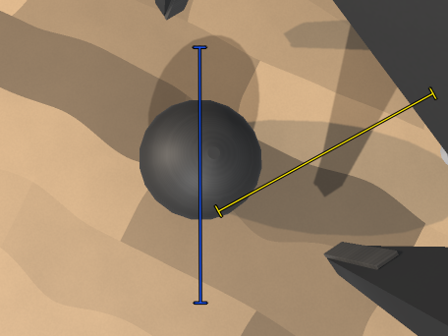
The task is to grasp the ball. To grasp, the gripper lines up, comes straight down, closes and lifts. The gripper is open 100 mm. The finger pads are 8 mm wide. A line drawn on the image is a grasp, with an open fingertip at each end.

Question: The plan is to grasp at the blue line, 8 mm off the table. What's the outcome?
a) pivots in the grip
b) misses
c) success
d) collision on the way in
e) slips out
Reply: c
